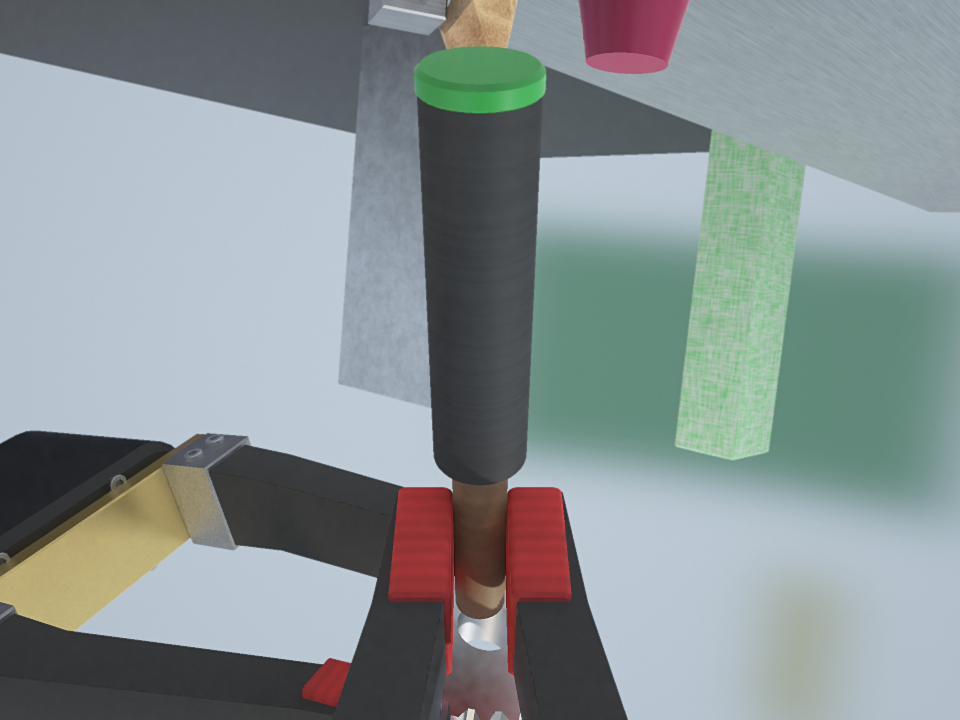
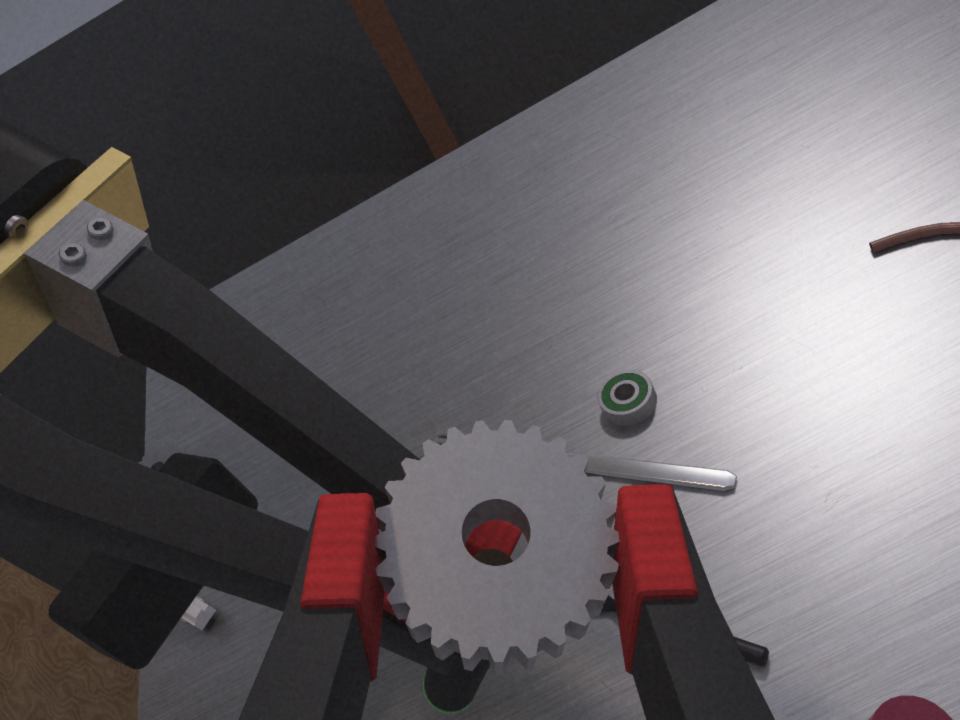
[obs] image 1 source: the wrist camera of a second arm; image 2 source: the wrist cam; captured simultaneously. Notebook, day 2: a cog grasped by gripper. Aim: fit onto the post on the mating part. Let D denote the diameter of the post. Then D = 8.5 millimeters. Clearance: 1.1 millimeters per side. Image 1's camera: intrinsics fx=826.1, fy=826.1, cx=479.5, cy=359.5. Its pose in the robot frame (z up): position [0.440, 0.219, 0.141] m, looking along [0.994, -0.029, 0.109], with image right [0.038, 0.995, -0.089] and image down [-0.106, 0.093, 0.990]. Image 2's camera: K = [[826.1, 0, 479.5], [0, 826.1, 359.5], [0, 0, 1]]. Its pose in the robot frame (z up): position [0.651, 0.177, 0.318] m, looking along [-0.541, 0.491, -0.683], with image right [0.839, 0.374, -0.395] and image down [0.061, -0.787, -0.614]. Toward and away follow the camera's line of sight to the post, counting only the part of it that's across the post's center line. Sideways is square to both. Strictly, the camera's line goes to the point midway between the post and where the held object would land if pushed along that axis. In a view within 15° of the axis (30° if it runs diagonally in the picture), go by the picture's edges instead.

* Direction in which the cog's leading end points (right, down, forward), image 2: [0.03, 0.50, 0.87]
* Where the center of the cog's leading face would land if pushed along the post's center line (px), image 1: [487, 601]
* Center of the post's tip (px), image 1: [479, 598]
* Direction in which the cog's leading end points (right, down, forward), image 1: [0.11, -0.85, -0.51]
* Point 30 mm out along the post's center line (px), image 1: [479, 694]
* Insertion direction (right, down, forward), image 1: [0.00, -0.80, -0.60]
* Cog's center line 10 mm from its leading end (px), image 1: [480, 663]
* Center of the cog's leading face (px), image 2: [496, 551]
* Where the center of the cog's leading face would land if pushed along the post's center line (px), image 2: [491, 564]
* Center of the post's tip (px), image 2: [492, 572]

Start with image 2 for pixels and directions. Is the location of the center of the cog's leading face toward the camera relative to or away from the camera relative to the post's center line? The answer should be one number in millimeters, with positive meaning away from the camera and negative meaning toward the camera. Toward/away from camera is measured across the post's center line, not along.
+1.3

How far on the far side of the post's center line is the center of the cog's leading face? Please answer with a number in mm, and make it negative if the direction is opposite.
+1.3

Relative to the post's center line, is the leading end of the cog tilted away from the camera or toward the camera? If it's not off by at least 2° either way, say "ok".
Away
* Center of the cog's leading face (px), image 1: [486, 625]

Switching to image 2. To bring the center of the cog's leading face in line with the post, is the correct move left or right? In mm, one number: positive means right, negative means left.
+0.6
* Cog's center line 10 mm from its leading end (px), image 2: [496, 532]

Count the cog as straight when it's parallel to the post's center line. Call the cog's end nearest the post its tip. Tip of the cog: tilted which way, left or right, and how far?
6° to the right
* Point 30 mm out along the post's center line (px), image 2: [518, 503]
